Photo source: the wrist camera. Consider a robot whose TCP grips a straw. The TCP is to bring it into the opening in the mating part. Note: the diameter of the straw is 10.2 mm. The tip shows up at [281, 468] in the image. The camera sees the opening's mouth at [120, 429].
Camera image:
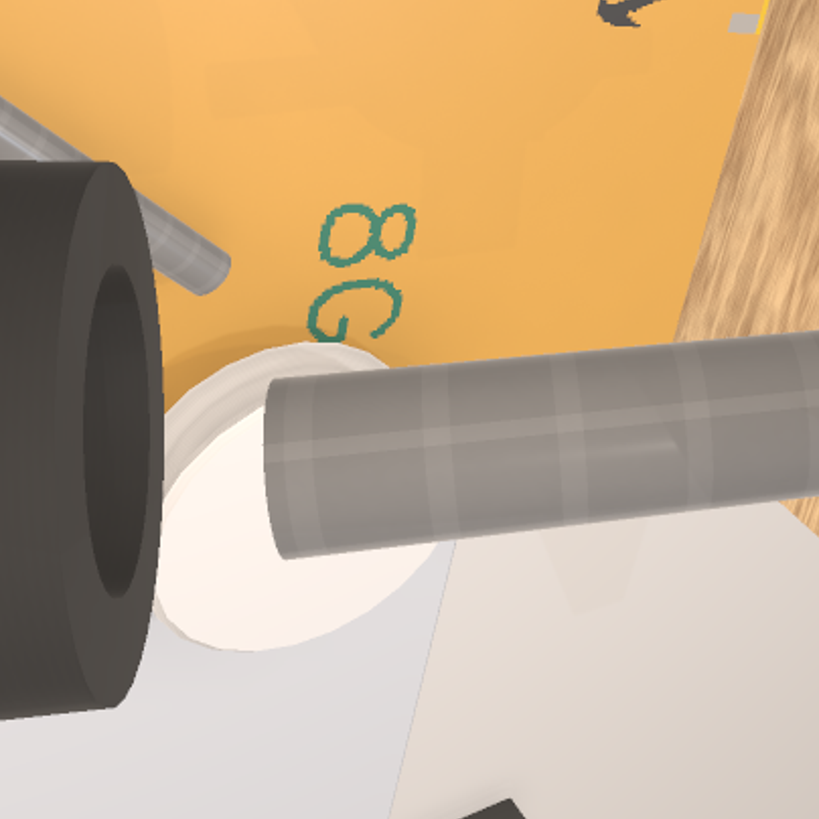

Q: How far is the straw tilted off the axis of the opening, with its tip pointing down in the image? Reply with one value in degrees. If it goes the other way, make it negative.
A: 3
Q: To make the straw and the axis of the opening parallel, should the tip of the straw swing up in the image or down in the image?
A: up
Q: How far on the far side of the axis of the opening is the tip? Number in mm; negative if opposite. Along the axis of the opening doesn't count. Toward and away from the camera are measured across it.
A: -4
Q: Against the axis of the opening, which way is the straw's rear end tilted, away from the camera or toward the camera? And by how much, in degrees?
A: toward, 6°
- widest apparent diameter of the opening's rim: 335 px
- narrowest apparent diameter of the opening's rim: 66 px
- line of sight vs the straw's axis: 80°
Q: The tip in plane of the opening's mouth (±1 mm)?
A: no
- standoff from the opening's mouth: 9 mm
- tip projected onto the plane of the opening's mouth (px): [104, 479]
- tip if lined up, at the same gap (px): [286, 420]
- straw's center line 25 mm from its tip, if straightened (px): [711, 441]
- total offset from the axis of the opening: 5 mm
